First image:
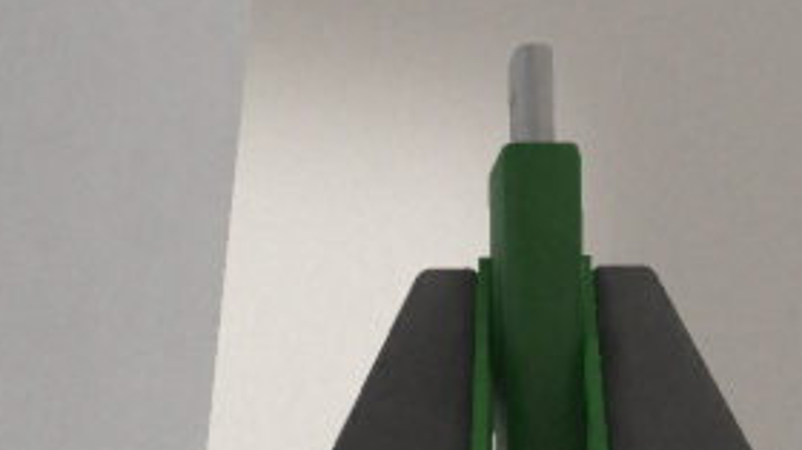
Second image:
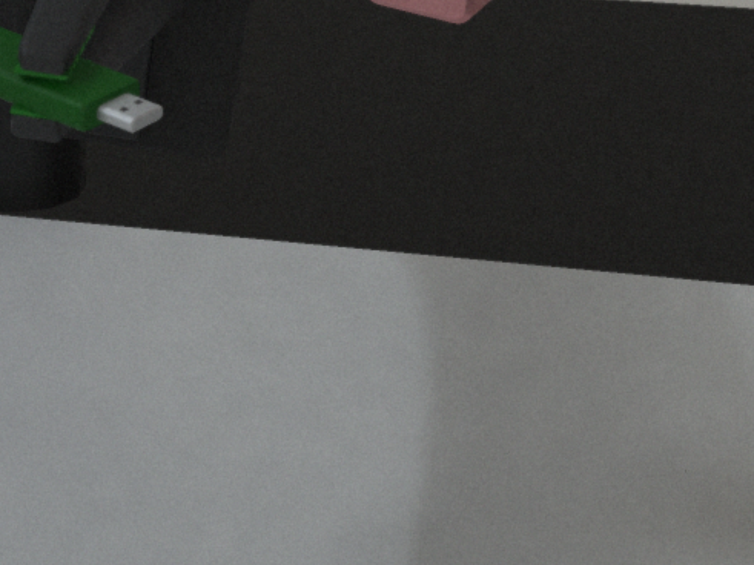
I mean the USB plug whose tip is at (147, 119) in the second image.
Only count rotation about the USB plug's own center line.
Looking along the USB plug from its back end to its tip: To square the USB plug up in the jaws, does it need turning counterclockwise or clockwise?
Counterclockwise

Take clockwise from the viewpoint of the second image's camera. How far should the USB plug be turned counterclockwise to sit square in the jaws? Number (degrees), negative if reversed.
-5

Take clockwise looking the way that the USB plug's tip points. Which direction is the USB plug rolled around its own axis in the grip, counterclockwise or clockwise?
Clockwise

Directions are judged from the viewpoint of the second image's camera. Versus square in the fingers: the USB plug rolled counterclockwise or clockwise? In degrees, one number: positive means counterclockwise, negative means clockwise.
5
